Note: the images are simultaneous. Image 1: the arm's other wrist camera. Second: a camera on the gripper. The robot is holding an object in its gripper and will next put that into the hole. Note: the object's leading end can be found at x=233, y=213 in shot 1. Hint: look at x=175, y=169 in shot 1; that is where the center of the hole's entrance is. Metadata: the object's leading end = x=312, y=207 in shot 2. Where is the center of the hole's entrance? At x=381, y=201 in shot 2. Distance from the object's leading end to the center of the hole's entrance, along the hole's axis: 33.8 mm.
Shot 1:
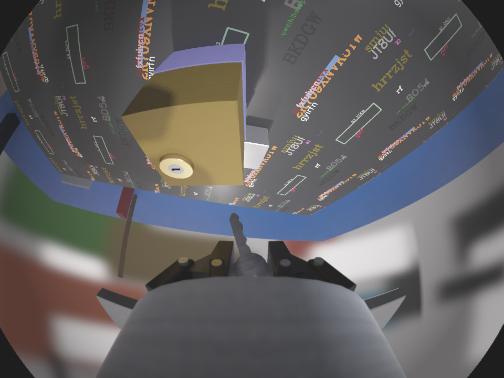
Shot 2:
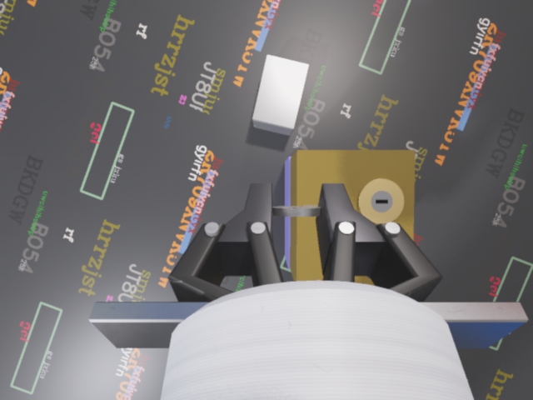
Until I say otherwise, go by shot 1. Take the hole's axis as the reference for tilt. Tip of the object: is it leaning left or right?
Left.

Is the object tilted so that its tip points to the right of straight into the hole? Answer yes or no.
no
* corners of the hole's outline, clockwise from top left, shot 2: x=375, y=199, x=388, y=199, x=387, y=203, x=375, y=203
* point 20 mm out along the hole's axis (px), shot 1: x=170, y=193
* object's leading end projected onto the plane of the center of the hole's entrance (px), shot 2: x=304, y=203
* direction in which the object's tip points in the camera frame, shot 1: [-0.31, -0.85, 0.43]

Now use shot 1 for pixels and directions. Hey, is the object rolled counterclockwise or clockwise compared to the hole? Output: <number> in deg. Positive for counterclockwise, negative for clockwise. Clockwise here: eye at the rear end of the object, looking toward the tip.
0
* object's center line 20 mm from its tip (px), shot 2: x=304, y=209
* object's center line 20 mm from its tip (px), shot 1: x=243, y=245
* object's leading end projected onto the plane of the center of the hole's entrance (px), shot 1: x=235, y=166

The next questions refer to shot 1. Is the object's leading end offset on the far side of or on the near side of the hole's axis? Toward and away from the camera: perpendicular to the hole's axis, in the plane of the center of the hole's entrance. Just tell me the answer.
near side
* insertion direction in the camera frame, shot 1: [0.00, -0.89, 0.46]
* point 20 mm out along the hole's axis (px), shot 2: x=394, y=203

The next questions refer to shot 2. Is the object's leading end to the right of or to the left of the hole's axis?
left

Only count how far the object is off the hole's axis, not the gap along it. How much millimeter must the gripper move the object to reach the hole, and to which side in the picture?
44.5 mm to the right
